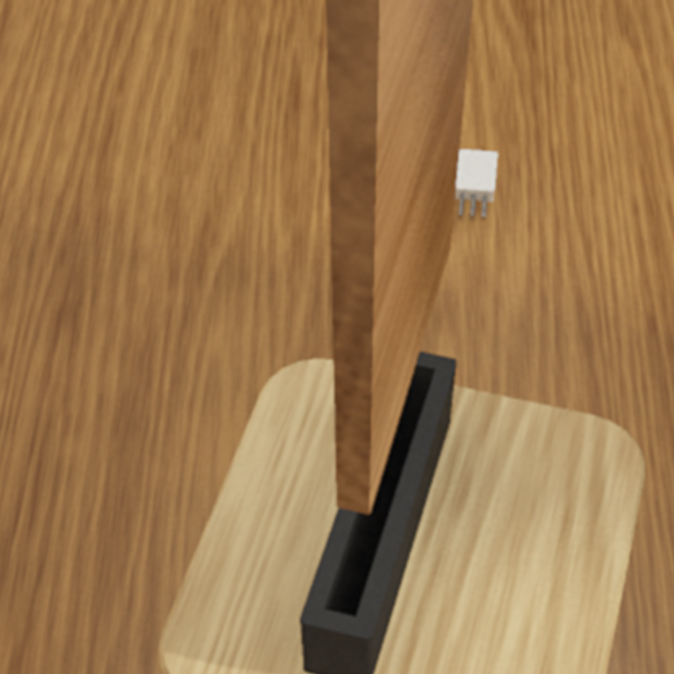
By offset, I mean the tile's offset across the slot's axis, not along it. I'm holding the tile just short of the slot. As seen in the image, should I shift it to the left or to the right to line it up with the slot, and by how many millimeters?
To the left, 1.2 mm
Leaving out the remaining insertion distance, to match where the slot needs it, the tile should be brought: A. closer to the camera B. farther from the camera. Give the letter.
B
